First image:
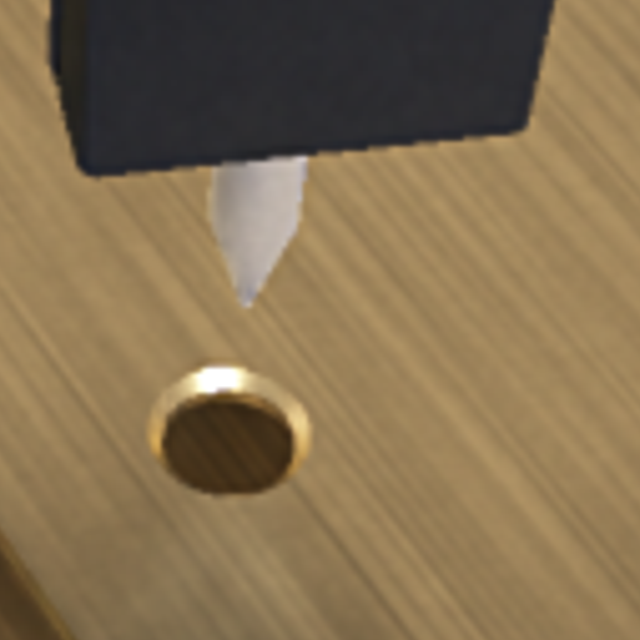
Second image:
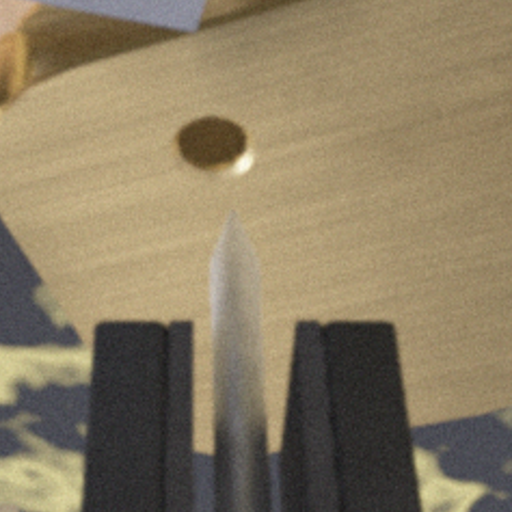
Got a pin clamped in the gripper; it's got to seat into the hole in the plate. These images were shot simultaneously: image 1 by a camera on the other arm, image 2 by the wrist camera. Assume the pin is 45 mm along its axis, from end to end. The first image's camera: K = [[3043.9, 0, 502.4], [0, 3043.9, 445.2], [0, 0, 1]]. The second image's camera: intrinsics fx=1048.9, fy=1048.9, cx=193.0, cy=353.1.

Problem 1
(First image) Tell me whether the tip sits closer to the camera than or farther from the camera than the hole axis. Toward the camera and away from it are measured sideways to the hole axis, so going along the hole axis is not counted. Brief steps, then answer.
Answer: The first image: tip at [244, 302], hole at [229, 432]
The second image: tip at [233, 212], hole at [212, 149]
Let g be the gap along the axis, d the offset away from the first image's camera, and s the offset to the right in the first image
s ≈ 0.1 mm
In the first image it looks 7.2 mm out along the axis: 0.62 g + 0.79 d = 7.2
In the second image it looks 2.0 mm across the axis (right is positive): 0.95 d - 0.32 s = 2.0
Solving: g = 8.9 mm, d = 2.1 mm
Answer: farther
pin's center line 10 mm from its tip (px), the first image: [257, 179]
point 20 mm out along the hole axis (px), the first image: [253, 195]
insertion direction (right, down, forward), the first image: [-0.13, 0.61, 0.78]
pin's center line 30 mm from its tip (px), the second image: [241, 455]
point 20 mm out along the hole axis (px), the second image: [215, 286]
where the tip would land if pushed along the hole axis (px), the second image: [231, 155]
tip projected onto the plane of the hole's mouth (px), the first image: [234, 403]
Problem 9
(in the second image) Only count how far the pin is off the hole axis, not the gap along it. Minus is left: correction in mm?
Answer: -2.0 mm
